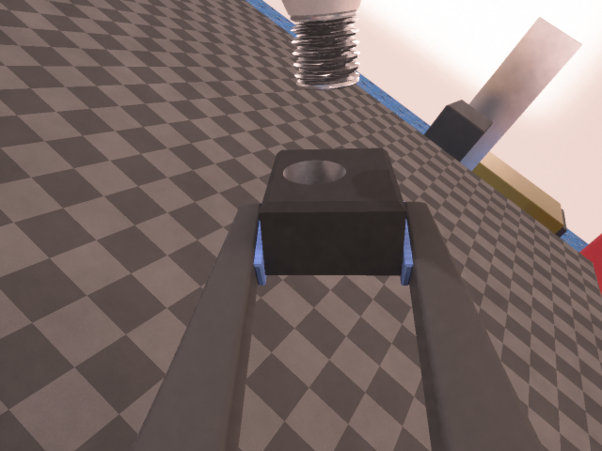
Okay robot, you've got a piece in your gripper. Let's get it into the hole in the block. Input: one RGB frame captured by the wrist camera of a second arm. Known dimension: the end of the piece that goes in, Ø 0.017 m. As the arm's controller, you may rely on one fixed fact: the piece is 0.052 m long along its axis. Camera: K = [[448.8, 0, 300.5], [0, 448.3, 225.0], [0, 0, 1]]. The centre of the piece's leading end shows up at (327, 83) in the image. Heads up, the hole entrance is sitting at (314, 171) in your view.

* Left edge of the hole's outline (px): (283, 172)
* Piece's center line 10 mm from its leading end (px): (325, 42)
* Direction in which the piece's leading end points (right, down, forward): [0.09, 0.87, 0.48]
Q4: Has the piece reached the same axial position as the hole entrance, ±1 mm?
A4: No
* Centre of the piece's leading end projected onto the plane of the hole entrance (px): (328, 173)
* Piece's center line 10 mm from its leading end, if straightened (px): (327, 42)
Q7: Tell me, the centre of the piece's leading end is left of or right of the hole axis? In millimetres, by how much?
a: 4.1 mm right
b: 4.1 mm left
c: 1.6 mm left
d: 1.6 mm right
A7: a
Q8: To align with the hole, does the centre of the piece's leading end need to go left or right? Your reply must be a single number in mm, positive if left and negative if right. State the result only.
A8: 4.1
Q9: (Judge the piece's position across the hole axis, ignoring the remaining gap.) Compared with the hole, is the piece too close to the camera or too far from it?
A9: Too close
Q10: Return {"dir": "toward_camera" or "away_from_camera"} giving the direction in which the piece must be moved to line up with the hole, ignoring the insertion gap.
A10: {"dir": "away_from_camera"}
